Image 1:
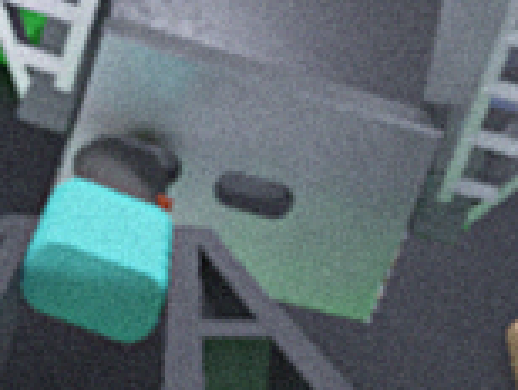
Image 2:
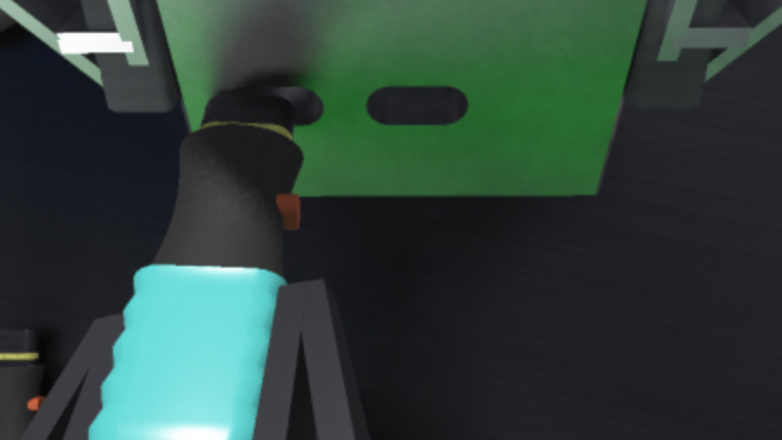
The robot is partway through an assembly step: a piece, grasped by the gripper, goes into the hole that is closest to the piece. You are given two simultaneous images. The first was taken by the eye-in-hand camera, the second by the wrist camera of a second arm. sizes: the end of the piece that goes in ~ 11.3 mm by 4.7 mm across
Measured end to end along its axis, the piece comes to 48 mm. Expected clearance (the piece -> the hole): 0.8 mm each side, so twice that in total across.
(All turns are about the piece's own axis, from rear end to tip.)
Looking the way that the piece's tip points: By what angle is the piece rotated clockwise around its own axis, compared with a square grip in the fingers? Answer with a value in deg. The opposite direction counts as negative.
19

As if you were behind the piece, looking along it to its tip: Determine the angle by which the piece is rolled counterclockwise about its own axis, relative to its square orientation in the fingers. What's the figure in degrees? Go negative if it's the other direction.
-19
